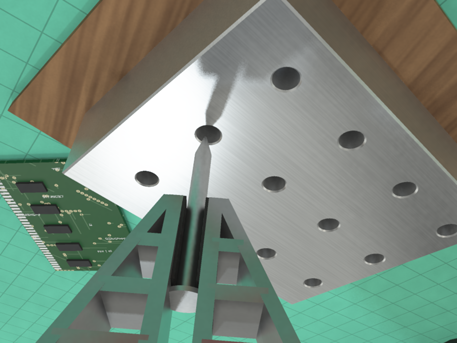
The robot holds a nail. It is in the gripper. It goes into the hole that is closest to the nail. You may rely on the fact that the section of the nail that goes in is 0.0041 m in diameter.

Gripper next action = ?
It's lined up and straight, so guide it straight in.
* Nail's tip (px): (205, 137)
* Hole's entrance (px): (208, 135)
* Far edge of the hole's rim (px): (207, 144)
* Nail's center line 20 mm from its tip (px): (197, 199)
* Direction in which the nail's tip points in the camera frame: [0.06, -0.74, 0.67]
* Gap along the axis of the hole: 1.4 mm
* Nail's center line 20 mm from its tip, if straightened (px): (197, 199)
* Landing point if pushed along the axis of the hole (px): (206, 133)
